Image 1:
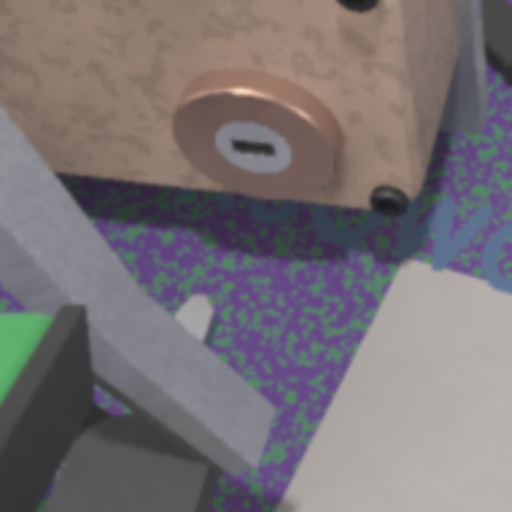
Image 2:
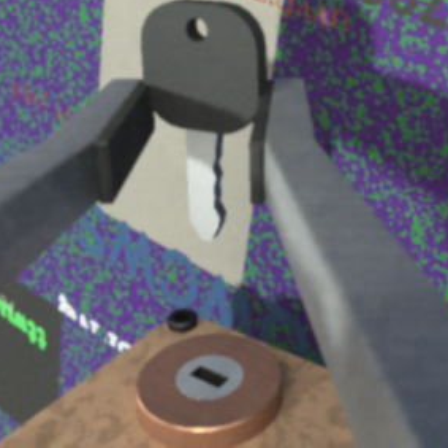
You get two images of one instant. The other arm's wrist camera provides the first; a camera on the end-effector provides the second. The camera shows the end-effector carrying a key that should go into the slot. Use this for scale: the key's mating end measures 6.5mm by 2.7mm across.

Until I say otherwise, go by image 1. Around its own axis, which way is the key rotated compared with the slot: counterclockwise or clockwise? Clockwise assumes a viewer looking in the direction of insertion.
counterclockwise

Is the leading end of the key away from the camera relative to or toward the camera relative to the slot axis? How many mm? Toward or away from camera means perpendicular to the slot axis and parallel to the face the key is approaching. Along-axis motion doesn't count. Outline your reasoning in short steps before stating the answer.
Image 1: leading end at (202, 299), slot at (253, 147)
Image 2: leading end at (210, 236), slot at (209, 376)
Let g be the gap along the axis, d the offset away from image 1's camera, and s the offset to the right in image 1
s ≈ 0.7 mm
In image 1 it looks 23.7 mm out along the axis: 0.81 g + 0.59 d = 23.7
In image 2 it looks 1.2 mm across the axis (right is positive): 0.89 d - 0.46 s = 1.2
Solving: g = 28.0 mm, d = 1.7 mm
=> 1.7 mm away

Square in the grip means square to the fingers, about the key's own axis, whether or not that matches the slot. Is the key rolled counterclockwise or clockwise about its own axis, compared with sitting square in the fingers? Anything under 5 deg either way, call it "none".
clockwise

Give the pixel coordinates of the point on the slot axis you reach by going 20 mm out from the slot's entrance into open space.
(216, 248)

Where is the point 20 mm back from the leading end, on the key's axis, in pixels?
(159, 418)

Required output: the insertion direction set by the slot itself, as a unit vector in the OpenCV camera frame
[0.17, -0.73, 0.66]

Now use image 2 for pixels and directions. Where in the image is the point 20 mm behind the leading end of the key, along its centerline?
(206, 130)

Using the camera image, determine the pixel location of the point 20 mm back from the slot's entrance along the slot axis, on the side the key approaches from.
(205, 281)

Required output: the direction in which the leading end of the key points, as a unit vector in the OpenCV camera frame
[0.00, 0.96, 0.26]

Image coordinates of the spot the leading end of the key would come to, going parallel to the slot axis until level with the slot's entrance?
(215, 371)

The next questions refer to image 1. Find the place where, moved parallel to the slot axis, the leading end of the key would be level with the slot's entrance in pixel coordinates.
(255, 155)

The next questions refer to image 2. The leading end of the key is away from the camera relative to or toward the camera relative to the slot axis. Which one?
away

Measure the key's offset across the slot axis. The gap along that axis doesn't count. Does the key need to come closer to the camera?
Yes.
